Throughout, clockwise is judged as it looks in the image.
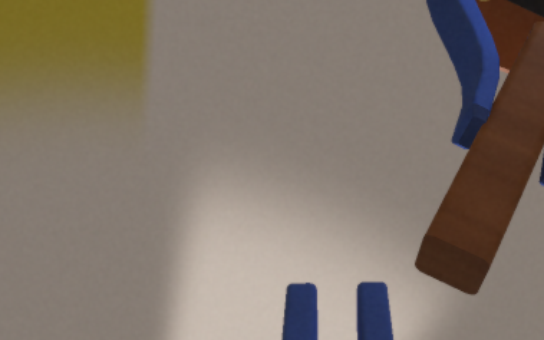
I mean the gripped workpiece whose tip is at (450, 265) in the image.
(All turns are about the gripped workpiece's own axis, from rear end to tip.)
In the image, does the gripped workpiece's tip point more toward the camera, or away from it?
toward

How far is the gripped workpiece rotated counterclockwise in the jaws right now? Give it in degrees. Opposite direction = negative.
9

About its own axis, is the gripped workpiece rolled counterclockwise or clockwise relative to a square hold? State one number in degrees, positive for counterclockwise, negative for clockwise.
9
